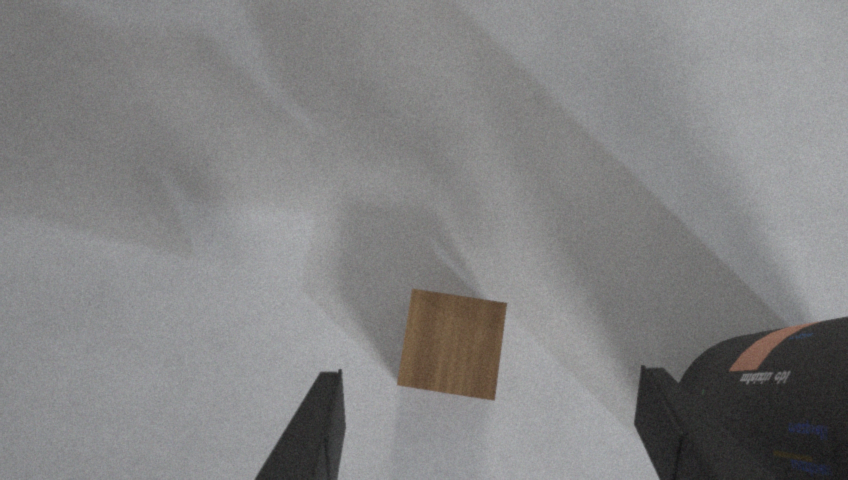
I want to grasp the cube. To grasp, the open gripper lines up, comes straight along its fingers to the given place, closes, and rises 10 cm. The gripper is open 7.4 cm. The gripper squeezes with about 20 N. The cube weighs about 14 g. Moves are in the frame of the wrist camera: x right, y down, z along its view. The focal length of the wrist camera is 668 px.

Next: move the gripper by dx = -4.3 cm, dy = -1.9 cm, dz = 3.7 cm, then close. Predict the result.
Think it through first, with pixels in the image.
Open fingertips: (218, 308) and (458, 305)
Their height above the table: 2.0 cm
Way in: a finger hits the cube at (461, 355).
Answer: A finger hits the cube on the way in.
